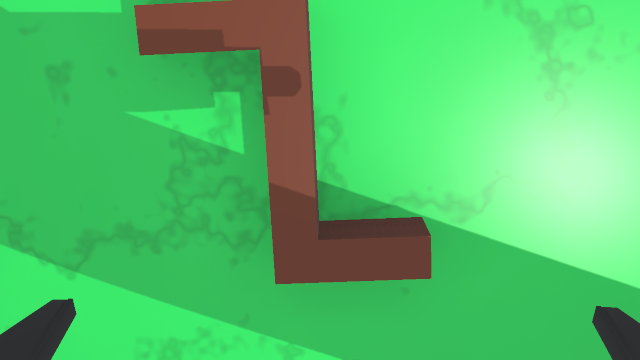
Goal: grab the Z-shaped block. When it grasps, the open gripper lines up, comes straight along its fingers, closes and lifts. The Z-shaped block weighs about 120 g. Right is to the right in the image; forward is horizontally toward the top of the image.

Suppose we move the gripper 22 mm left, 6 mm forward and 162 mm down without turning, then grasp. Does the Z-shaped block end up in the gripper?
Yes.

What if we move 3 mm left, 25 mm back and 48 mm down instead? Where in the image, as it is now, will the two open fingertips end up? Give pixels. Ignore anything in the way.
[140, 316] and [503, 321]
